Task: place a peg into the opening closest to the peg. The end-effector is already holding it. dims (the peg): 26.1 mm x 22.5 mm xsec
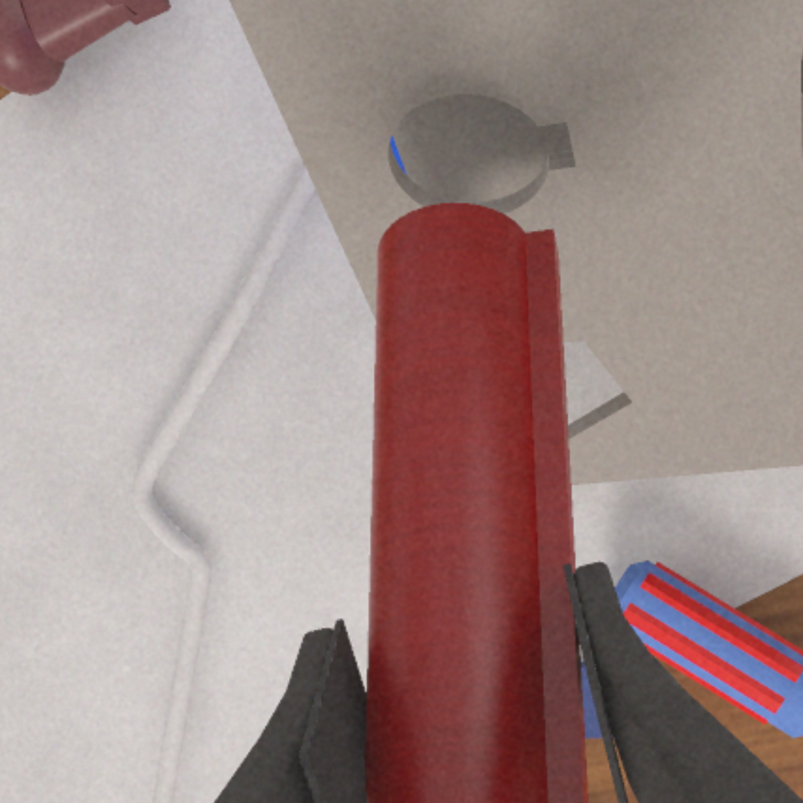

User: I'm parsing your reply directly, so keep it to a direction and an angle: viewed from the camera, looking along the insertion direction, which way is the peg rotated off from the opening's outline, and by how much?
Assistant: clockwise 2.5°
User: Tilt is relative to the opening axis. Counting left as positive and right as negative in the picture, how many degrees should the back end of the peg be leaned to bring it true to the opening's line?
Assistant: 3.8°
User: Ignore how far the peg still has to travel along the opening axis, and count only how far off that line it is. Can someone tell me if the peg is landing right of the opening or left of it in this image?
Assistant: It's landing left of it.
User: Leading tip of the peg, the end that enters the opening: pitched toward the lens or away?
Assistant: Toward the lens
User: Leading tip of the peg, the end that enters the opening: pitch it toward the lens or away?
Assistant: Away
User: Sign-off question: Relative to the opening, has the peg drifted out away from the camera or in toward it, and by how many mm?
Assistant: In toward the camera, 4.7 mm
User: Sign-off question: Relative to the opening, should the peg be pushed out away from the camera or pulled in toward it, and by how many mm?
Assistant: Out away from the camera, 4.7 mm
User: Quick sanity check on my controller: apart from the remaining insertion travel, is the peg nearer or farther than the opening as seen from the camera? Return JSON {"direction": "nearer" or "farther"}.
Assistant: {"direction": "nearer"}
